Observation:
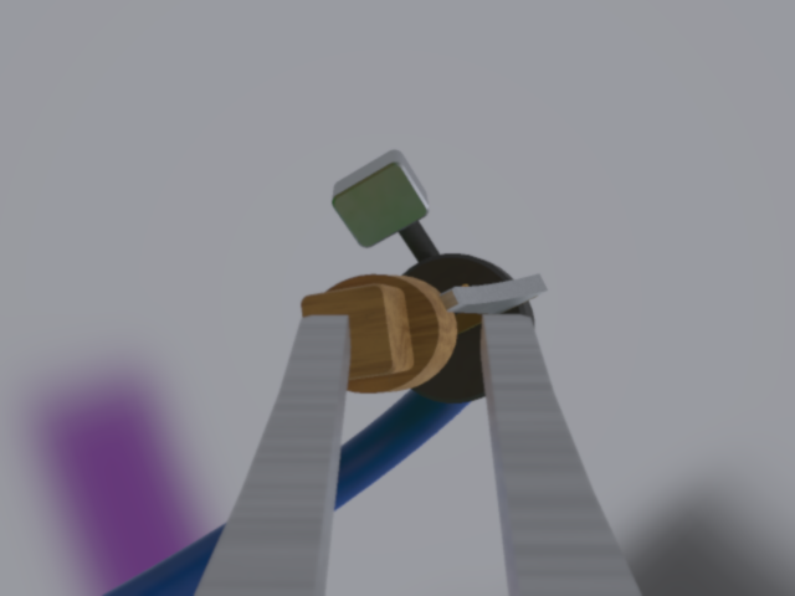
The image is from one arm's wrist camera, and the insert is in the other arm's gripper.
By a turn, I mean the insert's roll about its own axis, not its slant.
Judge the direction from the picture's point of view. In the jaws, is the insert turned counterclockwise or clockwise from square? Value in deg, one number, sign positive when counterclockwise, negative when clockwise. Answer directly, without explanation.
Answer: -17

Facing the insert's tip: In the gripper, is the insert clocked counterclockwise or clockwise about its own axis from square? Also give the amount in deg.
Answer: 17° clockwise

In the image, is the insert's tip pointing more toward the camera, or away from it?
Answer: Toward
